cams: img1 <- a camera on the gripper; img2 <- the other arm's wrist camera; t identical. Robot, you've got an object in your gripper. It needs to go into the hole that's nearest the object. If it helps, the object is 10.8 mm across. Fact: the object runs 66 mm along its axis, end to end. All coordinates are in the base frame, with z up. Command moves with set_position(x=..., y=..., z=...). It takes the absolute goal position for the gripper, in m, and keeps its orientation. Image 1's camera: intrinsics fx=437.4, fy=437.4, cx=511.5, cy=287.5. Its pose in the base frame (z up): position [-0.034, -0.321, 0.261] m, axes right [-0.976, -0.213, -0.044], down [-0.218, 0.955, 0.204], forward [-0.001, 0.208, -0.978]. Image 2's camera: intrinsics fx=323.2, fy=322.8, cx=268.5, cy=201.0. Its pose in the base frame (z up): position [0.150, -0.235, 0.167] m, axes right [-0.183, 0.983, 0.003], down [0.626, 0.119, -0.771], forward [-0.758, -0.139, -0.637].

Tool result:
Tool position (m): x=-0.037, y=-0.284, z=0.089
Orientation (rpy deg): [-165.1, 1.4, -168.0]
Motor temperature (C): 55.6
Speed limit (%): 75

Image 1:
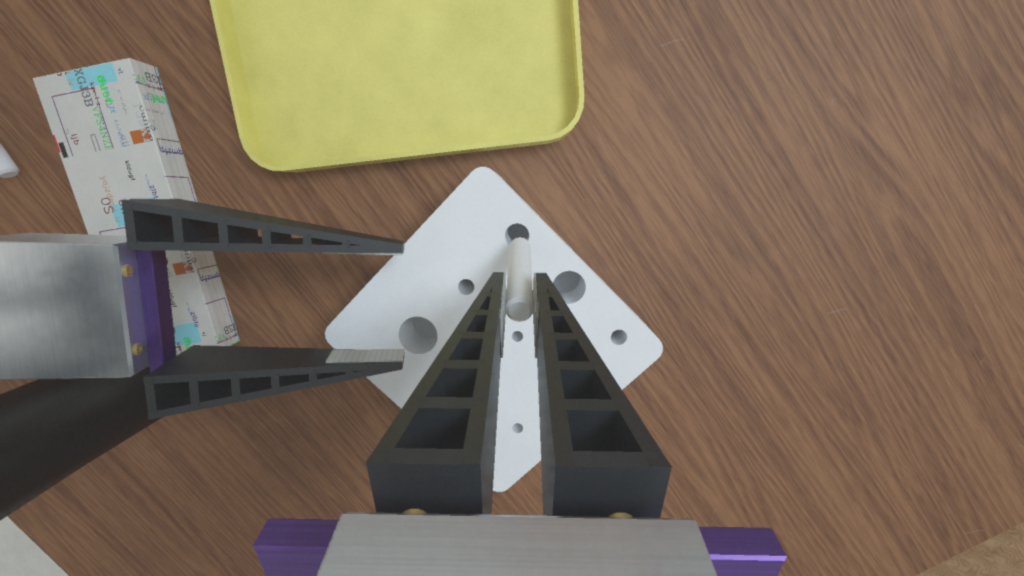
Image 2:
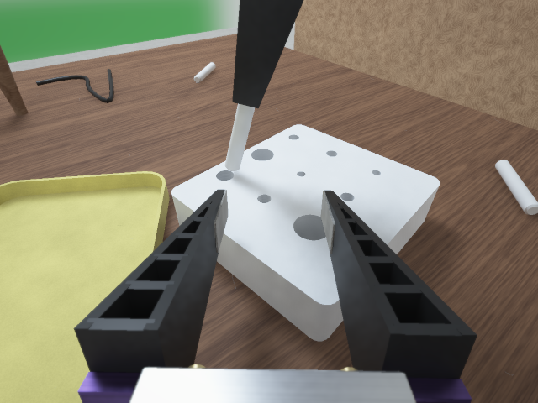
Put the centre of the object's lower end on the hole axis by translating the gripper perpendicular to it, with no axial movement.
set_position(x=-0.034, y=-0.289, z=0.089)
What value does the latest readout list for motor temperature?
55.6 C
